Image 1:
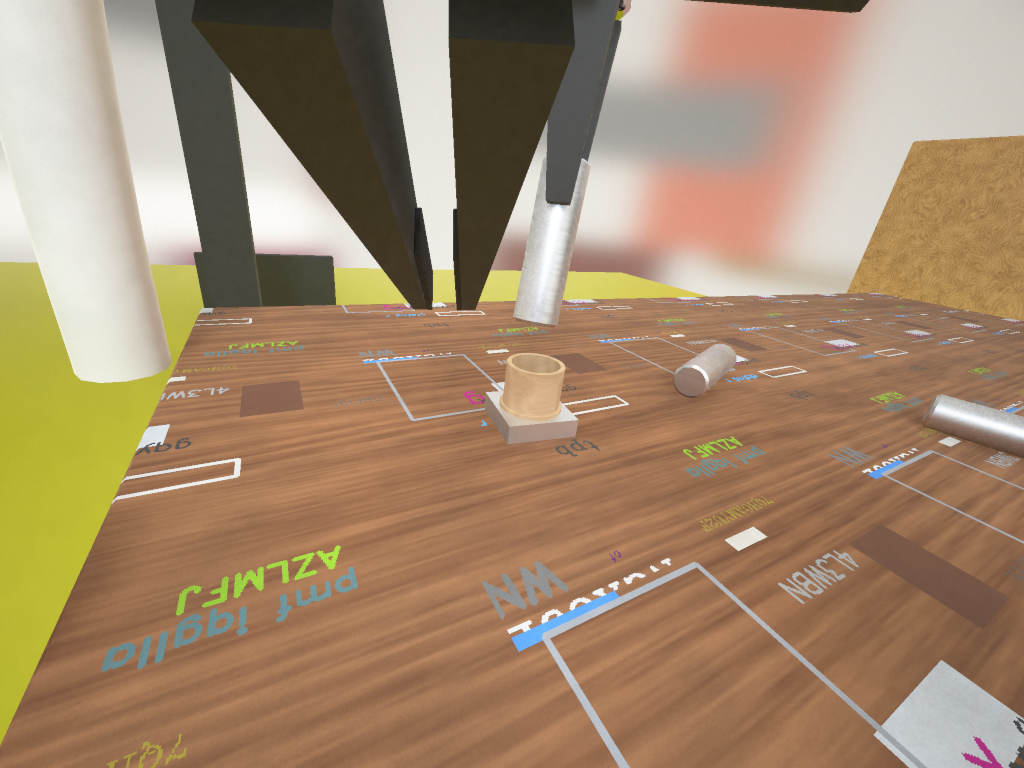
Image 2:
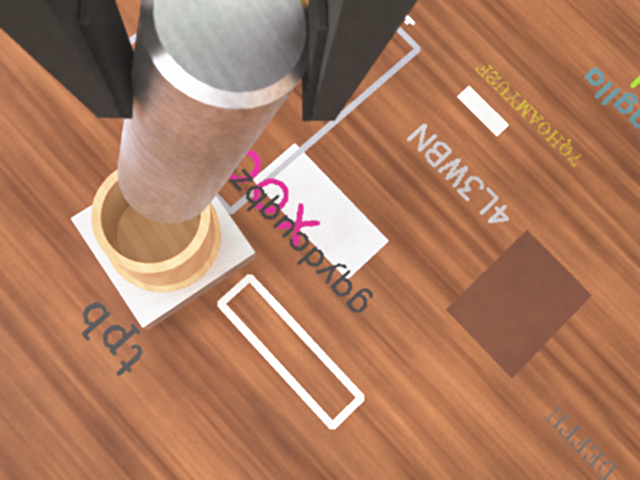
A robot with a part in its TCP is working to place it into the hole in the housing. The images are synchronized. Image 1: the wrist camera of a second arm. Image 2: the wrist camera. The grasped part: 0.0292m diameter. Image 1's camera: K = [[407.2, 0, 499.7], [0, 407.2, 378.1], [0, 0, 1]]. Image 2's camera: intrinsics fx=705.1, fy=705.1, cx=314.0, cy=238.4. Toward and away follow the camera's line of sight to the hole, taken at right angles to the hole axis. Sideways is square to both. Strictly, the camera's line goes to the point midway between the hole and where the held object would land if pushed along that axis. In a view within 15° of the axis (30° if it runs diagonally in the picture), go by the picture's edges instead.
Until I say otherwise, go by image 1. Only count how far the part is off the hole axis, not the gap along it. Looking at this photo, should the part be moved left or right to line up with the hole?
It should be moved right.
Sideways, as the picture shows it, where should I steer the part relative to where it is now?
Further right
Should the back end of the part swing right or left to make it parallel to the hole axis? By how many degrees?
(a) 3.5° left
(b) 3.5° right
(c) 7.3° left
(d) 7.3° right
a
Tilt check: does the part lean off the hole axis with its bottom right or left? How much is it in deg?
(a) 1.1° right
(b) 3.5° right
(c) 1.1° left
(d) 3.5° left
d
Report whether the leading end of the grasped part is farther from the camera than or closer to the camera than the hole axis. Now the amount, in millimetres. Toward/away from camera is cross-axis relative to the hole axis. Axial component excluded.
9.0 mm farther
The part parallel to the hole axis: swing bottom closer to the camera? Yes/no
no
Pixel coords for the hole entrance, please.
(536, 363)
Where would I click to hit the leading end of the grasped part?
(534, 323)
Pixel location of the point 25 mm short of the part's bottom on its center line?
(542, 285)
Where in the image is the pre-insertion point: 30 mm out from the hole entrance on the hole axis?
(542, 318)
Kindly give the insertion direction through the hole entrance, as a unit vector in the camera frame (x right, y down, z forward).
[-0.10, 0.91, 0.40]
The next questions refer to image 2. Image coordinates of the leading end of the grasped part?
(168, 176)
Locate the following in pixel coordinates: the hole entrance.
(150, 214)
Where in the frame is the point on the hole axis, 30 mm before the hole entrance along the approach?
(135, 188)
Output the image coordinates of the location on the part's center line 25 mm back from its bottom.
(178, 151)
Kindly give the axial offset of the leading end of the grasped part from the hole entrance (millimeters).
23.6
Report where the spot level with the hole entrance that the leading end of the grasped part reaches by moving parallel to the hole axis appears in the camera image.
(177, 197)
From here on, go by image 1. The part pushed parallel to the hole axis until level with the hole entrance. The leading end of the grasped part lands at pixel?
(529, 357)
